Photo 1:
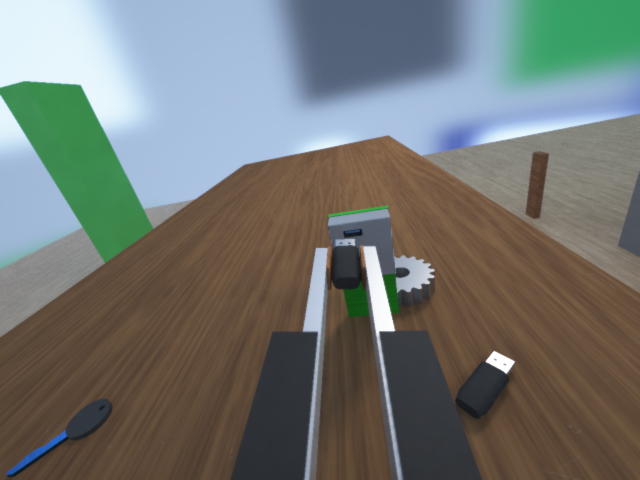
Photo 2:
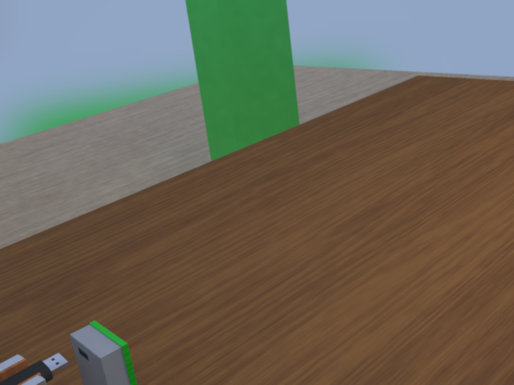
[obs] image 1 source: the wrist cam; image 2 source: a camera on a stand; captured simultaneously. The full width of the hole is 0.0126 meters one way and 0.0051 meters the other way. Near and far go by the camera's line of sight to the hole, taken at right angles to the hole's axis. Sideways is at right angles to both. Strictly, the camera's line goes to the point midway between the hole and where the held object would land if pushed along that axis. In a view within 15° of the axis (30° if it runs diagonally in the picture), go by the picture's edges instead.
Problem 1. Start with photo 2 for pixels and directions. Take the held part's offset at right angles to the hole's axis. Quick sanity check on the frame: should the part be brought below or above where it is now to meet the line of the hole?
Below

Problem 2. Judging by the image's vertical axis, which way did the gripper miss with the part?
Up

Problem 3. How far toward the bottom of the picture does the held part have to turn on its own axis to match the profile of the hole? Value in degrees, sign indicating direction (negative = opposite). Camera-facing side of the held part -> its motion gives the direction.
-8

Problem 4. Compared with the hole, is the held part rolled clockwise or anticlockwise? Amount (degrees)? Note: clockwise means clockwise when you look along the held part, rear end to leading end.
8° clockwise

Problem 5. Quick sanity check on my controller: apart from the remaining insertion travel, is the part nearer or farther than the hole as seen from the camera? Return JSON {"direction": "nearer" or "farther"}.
{"direction": "farther"}

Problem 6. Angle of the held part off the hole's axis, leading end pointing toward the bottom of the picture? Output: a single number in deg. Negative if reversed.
-2
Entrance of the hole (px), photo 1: (352, 233)
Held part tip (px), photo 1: (345, 242)
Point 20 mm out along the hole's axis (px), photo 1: (353, 247)
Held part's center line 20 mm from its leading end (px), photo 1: (345, 258)
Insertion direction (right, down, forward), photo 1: [0.09, -0.45, 0.89]
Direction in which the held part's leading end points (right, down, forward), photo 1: [0.06, -0.46, 0.89]
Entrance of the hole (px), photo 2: (83, 354)
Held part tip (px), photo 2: (64, 359)
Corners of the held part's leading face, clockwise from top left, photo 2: (58, 352), (68, 361), (69, 366), (59, 357)
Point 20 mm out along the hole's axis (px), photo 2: (54, 369)
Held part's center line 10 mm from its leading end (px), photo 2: (49, 367)
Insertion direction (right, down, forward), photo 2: [0.75, -0.33, 0.58]
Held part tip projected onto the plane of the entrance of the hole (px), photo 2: (79, 351)
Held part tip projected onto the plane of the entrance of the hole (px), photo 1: (345, 234)

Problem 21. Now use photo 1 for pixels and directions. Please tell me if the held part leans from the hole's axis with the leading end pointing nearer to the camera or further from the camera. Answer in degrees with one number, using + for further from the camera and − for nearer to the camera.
-1

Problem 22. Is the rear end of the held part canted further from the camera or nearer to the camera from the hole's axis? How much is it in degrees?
1° further
